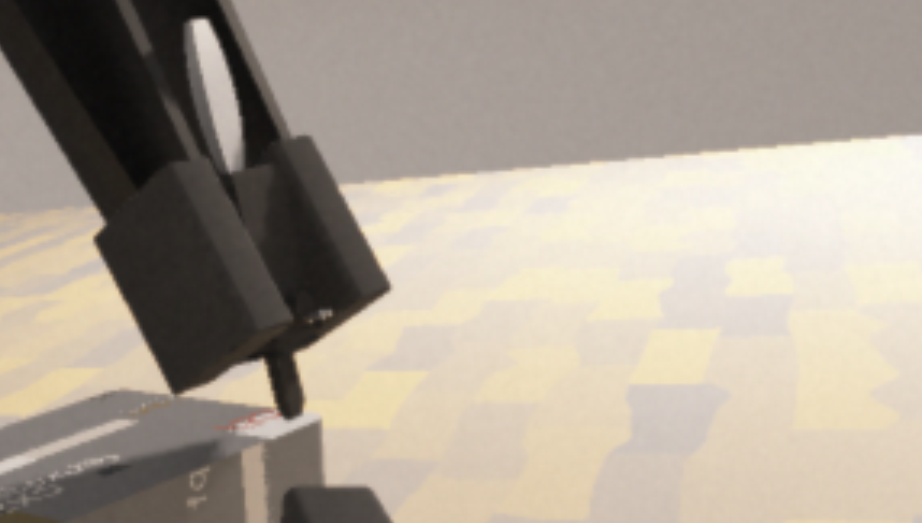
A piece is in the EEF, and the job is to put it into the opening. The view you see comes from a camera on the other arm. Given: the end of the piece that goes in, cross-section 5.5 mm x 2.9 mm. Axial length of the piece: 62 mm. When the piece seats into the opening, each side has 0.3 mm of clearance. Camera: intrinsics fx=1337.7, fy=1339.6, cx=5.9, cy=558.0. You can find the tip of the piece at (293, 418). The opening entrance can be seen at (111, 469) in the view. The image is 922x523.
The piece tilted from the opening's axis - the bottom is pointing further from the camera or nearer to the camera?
Nearer
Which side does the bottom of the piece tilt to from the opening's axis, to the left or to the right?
Right
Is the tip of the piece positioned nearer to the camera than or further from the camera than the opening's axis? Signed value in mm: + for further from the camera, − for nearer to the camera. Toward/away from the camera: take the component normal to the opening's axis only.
7.7
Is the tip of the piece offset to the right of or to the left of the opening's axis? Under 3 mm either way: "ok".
Right
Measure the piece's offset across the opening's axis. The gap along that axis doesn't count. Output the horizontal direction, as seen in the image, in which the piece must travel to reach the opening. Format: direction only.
left
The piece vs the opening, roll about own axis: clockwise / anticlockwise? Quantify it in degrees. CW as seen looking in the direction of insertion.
Unclear from this view: somewhere between 2.0° anticlockwise and 45.0° anticlockwise. I'd look again from closer, or from another side.
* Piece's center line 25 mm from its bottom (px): (255, 263)
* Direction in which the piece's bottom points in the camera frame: [0.27, 0.95, 0.17]
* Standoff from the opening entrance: 3.1 mm
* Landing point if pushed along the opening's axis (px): (294, 437)
